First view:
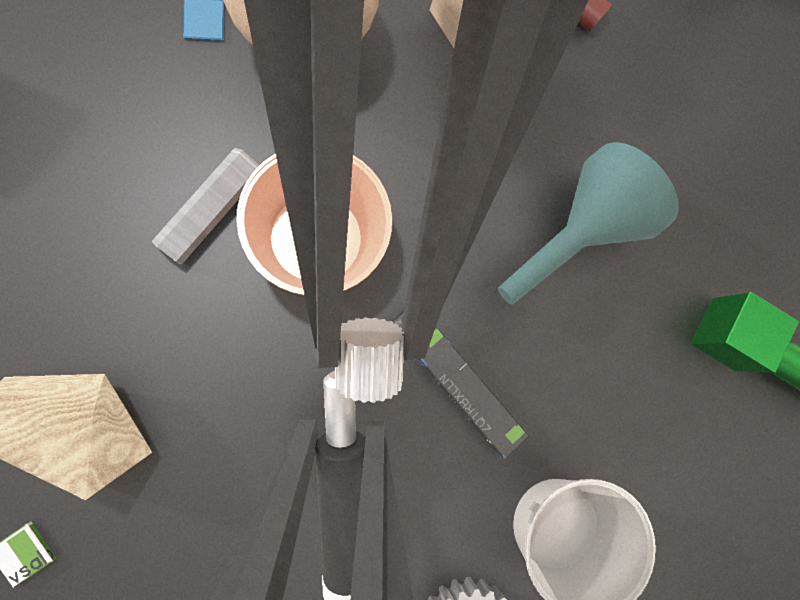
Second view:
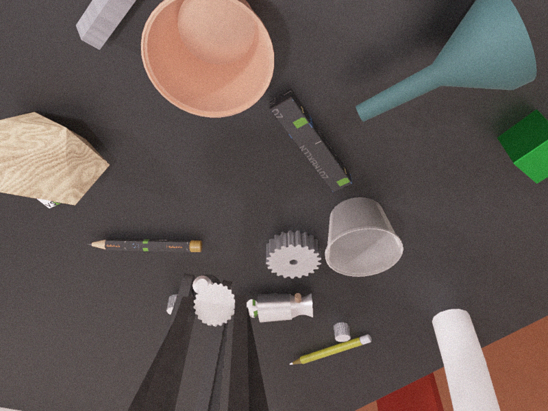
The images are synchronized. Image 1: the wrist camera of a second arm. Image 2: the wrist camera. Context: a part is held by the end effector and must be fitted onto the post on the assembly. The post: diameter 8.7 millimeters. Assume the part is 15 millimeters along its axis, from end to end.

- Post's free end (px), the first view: (338, 375)
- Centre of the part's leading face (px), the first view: (368, 384)
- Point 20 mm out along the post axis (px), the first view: (336, 309)
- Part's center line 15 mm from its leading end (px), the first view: (370, 333)
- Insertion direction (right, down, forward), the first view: [-0.01, 0.92, 0.40]
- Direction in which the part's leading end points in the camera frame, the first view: [-0.05, 0.92, 0.39]
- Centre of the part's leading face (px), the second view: (216, 306)
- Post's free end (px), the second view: (201, 284)
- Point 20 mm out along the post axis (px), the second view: (196, 279)
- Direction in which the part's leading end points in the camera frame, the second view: [-0.10, 0.28, 0.95]
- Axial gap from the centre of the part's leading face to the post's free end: 2.1 mm
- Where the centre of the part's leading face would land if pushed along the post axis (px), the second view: (216, 306)
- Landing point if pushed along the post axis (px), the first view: (368, 391)
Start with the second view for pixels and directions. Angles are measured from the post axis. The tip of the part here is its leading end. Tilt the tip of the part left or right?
Right
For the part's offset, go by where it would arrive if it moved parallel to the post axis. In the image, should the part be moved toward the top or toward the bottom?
Top
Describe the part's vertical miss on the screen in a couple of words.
Too far down
